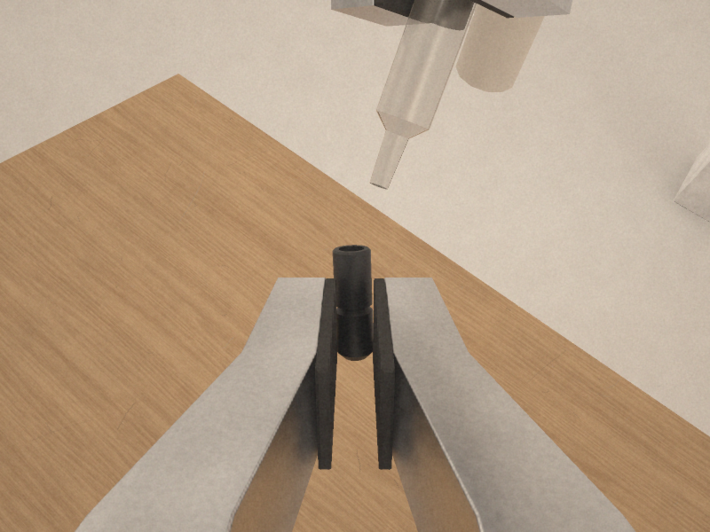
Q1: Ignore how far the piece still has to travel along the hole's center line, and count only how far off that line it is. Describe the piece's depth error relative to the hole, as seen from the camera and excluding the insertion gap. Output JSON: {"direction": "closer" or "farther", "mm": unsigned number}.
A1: {"direction": "farther", "mm": 3}
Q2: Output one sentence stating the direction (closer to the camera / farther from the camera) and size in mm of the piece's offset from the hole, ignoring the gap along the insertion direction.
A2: The piece is 3 mm farther from the camera.
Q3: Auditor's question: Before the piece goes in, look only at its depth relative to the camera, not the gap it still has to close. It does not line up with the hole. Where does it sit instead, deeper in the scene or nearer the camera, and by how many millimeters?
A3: Deeper in the scene, 3 mm
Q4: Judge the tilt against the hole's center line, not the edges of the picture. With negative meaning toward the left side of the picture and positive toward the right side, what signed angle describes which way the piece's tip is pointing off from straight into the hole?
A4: -22°
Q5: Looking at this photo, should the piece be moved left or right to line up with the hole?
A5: It should be moved left.
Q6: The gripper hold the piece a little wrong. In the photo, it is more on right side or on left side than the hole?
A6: Right side
